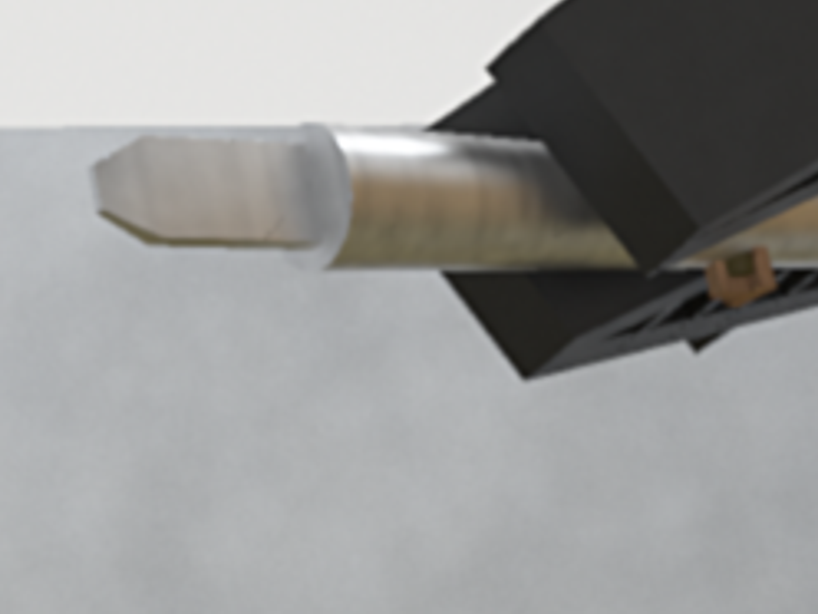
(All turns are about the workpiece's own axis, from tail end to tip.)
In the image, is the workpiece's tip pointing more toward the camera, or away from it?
Toward
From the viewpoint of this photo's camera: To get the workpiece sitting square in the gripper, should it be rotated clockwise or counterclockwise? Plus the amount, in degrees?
Counterclockwise, 12°
